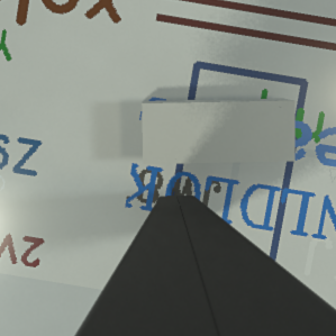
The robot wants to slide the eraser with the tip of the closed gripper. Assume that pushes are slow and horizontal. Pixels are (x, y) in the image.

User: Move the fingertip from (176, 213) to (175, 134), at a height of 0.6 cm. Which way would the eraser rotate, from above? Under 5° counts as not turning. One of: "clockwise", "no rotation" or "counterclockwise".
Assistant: clockwise

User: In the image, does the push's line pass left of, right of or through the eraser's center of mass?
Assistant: Left of it

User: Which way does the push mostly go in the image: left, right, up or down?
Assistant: up
